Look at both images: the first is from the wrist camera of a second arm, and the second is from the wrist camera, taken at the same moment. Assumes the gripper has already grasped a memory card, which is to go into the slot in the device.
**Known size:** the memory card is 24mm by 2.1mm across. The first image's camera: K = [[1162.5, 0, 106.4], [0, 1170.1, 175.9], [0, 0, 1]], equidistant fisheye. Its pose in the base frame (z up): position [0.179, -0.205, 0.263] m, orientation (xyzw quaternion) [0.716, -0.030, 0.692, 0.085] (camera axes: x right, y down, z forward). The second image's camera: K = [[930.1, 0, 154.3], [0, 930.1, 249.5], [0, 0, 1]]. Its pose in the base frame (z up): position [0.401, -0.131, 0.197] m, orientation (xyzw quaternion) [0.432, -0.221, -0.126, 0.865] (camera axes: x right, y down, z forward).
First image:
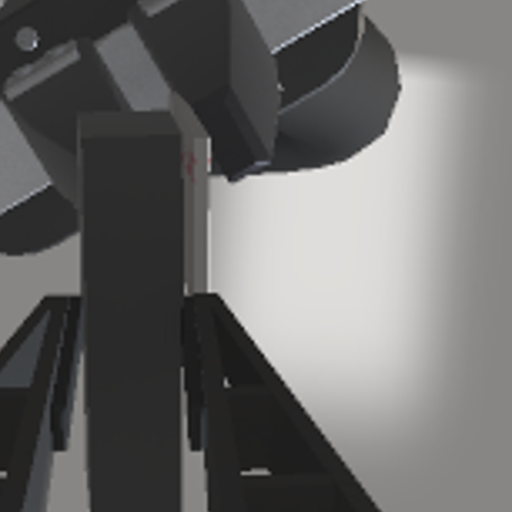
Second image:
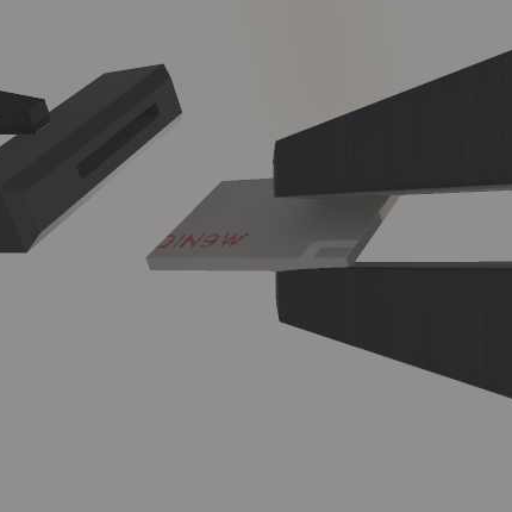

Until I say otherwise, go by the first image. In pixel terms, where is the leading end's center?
[201, 224]
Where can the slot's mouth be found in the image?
[122, 317]
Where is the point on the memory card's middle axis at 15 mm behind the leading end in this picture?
[187, 194]
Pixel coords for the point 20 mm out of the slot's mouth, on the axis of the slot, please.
[112, 266]
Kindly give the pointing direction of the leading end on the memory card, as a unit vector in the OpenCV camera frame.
[0.06, 0.25, -0.97]
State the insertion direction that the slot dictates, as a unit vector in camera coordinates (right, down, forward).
[0.06, 0.25, -0.97]
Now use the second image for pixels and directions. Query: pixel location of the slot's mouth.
[120, 139]
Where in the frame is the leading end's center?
[186, 223]
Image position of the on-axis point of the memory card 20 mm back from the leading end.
[301, 220]
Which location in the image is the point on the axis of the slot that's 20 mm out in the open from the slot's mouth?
[222, 128]
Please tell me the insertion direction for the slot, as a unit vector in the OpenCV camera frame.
[-0.80, 0.01, 0.60]
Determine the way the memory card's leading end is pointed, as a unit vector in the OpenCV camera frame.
[-0.80, 0.01, 0.60]
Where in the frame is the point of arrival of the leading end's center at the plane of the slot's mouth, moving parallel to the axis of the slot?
[119, 225]
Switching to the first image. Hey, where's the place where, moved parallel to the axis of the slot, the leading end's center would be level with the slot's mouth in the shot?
[216, 254]
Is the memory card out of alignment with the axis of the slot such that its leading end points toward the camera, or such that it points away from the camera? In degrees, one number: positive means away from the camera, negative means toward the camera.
1
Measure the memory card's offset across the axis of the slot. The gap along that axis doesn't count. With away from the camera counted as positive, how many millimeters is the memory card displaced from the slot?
-4 mm
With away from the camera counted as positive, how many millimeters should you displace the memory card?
4 mm
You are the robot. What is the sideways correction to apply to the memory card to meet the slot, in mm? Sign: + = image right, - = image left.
-14 mm
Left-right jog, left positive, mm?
14 mm
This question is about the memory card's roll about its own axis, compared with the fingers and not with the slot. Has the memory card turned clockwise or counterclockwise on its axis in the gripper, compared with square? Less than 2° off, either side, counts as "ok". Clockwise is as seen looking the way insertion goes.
Counterclockwise
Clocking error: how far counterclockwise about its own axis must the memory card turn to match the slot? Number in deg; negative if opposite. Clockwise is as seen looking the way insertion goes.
0
